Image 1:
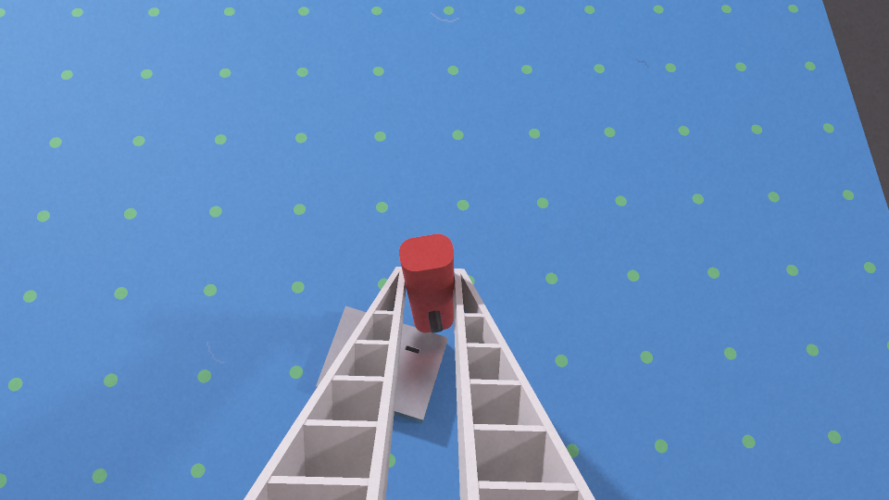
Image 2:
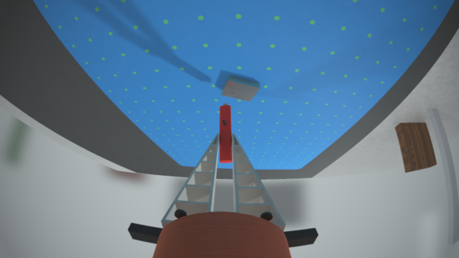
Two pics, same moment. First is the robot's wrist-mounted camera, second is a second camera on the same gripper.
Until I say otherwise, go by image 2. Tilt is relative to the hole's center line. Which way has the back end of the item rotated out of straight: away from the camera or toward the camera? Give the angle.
Toward the camera, 3°

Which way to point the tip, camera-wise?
Toward the camera.

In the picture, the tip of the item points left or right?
left

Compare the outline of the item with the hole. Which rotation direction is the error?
Counterclockwise

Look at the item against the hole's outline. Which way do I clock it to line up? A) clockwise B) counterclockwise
A

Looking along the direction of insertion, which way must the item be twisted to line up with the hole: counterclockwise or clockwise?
clockwise

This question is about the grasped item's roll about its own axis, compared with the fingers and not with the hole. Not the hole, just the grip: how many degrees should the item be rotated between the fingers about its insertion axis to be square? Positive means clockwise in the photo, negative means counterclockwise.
11°

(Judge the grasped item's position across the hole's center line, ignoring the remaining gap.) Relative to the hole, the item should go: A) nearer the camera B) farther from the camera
A

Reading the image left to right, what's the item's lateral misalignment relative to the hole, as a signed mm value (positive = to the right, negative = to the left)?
-6.5 mm

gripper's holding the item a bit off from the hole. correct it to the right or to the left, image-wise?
to the right

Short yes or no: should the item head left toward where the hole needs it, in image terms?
No
